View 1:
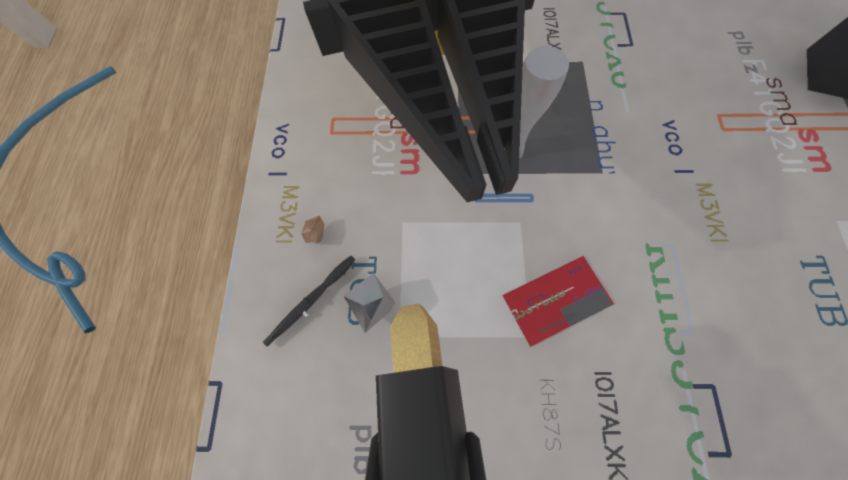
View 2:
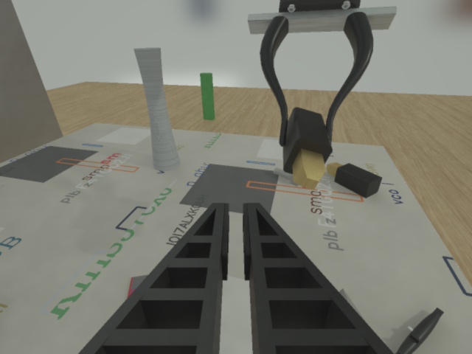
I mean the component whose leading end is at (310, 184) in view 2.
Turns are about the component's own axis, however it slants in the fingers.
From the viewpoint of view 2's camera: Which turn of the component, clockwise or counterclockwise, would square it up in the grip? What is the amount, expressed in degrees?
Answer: 18° counterclockwise
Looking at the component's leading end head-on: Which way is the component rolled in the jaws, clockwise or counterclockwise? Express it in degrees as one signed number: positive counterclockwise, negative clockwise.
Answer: -18
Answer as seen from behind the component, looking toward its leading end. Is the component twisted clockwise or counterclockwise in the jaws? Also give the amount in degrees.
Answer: 18° counterclockwise
